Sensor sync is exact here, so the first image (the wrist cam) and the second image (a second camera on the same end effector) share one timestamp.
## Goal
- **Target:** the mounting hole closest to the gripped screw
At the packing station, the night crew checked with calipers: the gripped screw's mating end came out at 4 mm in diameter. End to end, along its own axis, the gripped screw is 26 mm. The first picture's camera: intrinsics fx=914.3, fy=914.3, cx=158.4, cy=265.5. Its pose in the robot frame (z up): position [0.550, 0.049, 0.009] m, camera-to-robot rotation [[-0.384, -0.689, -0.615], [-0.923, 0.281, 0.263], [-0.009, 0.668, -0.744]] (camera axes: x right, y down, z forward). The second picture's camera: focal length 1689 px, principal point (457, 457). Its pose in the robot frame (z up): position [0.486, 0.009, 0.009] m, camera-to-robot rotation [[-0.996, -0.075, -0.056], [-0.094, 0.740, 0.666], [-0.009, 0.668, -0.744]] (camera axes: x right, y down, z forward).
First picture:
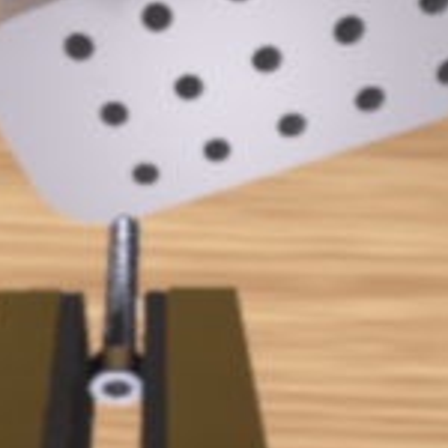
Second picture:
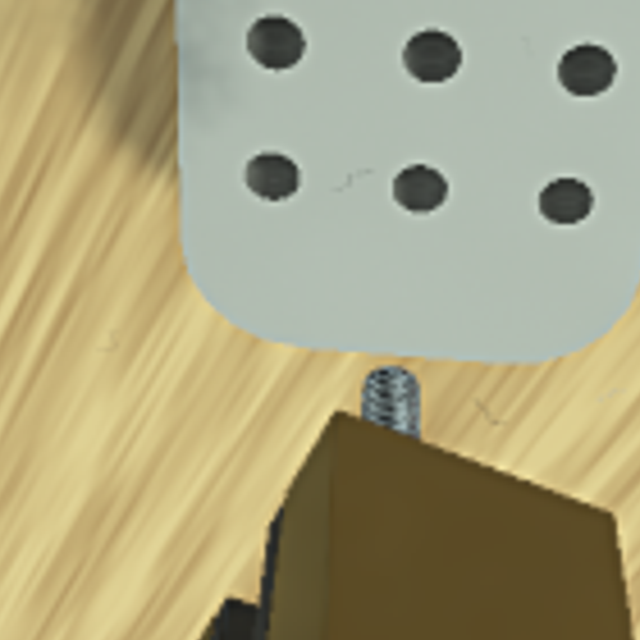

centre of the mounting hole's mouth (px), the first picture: (114, 114)
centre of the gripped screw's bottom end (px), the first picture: (125, 226)
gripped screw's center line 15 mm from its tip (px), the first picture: (120, 314)
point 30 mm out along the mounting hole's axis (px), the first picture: (103, 242)
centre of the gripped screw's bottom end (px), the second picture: (391, 385)
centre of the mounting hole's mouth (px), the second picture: (419, 189)
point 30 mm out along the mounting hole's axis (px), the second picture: (408, 427)
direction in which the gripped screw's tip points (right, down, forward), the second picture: [-0.03, -0.68, 0.73]
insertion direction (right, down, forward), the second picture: [0.01, -0.67, 0.74]
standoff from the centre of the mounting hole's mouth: 30.1 mm
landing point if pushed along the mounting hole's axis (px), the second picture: (405, 149)
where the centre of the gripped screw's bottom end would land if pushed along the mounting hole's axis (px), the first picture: (132, 98)
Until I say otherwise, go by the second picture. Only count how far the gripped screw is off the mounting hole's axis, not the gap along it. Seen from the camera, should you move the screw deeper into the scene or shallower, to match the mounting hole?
Deeper
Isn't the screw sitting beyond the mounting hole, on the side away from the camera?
No
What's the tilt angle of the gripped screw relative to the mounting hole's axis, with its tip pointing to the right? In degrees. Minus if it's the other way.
-2.1
